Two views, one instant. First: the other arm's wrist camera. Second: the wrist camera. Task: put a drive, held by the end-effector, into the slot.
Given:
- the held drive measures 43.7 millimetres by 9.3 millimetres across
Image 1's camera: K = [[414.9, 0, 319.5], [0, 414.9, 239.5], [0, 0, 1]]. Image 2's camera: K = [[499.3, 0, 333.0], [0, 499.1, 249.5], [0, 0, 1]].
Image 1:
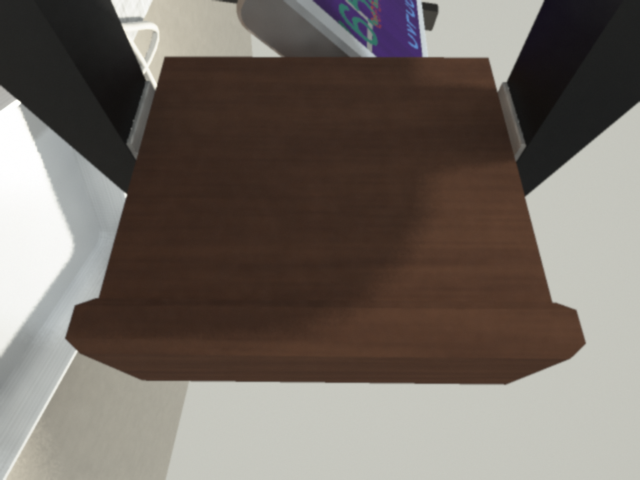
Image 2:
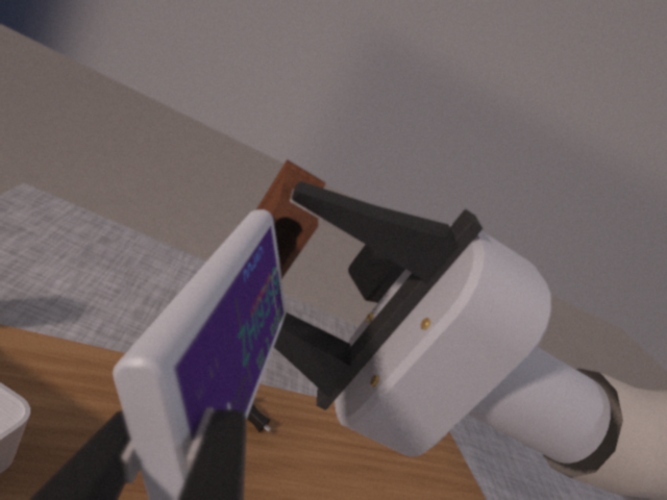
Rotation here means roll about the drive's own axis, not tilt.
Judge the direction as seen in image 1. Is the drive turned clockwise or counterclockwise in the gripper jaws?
clockwise
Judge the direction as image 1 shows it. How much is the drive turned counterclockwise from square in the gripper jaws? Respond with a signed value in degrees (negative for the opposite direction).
-6
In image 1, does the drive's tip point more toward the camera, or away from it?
toward
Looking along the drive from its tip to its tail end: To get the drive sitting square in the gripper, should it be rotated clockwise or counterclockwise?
counterclockwise
